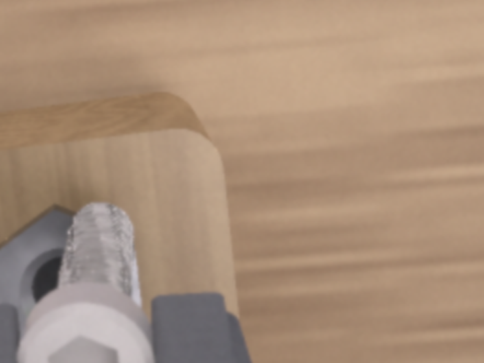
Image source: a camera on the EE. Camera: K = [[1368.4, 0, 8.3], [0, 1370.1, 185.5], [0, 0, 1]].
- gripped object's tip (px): [101, 232]
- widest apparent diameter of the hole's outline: 67 px
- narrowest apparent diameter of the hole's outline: 64 px
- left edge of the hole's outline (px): [31, 293]
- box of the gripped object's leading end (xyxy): [69, 202, 133, 263]
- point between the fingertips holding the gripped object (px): [85, 327]
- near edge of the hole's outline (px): [62, 259]
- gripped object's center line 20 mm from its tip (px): [95, 282]
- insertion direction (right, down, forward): [0.04, -0.22, 0.98]
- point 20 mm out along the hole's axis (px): [65, 345]
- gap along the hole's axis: 1.6 mm
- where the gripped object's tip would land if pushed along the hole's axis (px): [100, 229]
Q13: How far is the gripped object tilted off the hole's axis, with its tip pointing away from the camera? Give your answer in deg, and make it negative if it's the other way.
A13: -1
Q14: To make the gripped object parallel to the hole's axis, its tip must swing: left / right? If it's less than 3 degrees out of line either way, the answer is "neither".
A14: left
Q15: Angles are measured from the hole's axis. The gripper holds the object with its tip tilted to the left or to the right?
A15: The tip is tilted to the right.
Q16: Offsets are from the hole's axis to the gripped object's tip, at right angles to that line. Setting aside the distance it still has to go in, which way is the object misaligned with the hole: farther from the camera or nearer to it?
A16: Nearer
